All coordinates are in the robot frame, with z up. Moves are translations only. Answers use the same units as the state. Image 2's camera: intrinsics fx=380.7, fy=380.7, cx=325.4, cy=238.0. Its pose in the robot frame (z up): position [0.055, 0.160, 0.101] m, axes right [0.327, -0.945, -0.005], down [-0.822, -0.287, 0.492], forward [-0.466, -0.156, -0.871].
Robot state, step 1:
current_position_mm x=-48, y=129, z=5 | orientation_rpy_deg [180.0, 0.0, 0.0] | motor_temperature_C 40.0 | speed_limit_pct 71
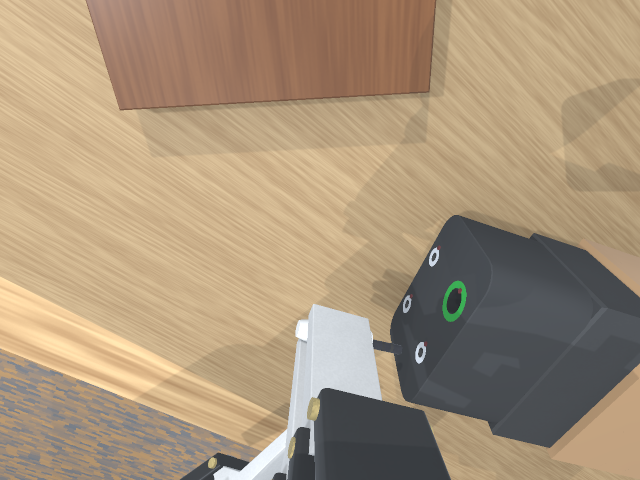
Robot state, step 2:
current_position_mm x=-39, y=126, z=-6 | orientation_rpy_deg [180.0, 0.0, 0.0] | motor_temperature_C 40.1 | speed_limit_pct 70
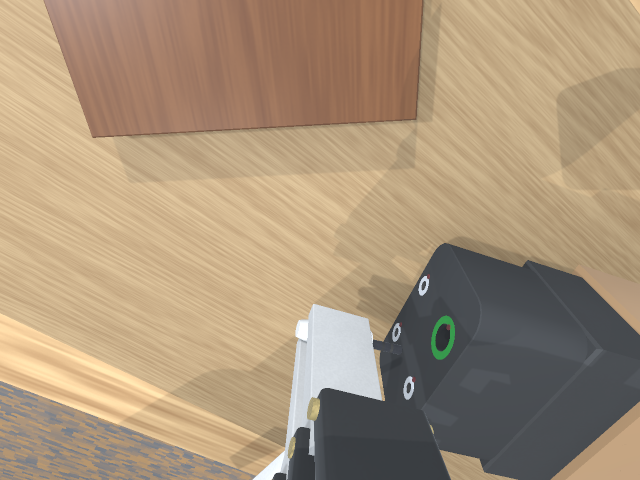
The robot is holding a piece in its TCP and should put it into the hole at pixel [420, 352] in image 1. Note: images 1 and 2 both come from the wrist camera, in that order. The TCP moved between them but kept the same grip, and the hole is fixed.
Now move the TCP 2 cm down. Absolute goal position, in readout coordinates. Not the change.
x=-39, y=126, z=-26

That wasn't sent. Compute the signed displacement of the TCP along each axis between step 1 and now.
x=9, y=-3, z=-11

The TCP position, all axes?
x=-39, y=126, z=-6
